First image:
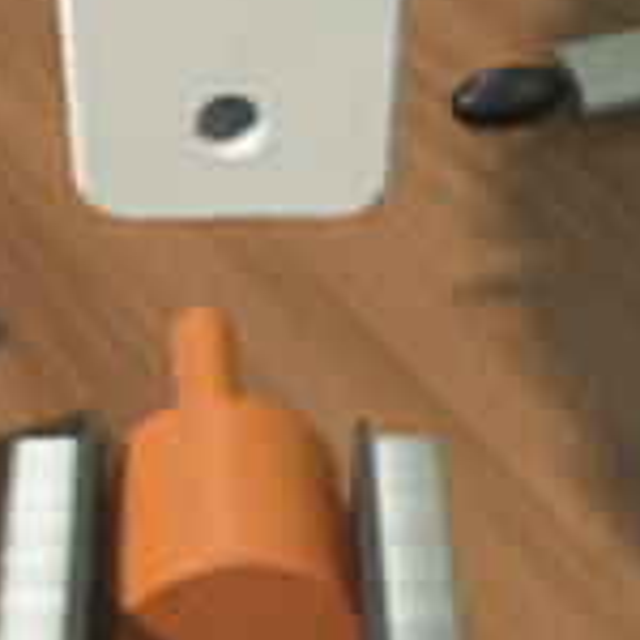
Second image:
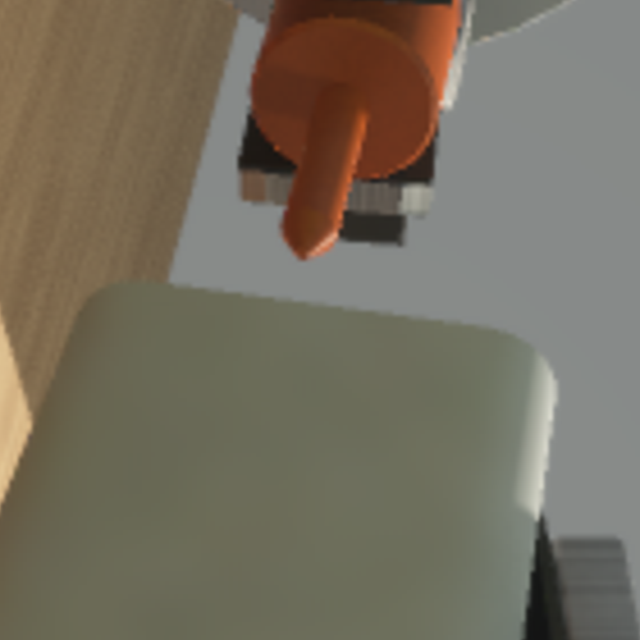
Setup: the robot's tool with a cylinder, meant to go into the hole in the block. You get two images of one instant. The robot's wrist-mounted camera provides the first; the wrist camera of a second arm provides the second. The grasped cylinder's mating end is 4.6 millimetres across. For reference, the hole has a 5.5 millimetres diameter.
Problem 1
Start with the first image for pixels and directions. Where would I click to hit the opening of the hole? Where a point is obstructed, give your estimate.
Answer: [230, 125]
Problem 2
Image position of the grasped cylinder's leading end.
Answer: [200, 310]
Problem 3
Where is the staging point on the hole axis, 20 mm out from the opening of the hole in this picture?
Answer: [235, 264]
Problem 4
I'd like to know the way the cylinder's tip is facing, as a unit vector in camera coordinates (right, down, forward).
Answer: [-0.09, -0.73, 0.68]
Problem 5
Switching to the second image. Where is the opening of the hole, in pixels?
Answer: [233, 454]
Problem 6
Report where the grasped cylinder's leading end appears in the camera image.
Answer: [302, 255]
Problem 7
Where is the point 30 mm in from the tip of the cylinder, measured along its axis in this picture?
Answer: [363, 29]
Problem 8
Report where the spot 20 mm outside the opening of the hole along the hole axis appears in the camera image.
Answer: [287, 273]
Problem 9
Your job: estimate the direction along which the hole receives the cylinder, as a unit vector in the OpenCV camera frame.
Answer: [-0.21, 0.77, -0.61]
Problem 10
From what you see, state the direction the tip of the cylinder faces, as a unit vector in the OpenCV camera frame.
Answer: [-0.21, 0.80, -0.56]
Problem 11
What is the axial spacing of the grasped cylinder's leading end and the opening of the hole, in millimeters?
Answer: 25.9 mm
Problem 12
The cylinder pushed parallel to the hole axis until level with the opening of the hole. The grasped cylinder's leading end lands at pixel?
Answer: [235, 483]
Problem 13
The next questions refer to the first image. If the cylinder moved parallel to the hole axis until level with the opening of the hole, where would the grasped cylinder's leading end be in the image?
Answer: [198, 124]
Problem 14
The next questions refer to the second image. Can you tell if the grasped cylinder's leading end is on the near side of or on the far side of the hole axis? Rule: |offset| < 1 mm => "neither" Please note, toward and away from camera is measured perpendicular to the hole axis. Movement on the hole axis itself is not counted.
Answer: Far side
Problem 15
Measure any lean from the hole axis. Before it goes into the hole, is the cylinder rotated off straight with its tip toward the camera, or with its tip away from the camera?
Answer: It's rotated with its tip away from the camera.
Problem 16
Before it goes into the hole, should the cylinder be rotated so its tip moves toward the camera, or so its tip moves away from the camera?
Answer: It should be rotated so its tip moves toward the camera.
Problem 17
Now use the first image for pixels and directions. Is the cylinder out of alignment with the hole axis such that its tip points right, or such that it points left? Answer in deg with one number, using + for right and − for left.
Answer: -4
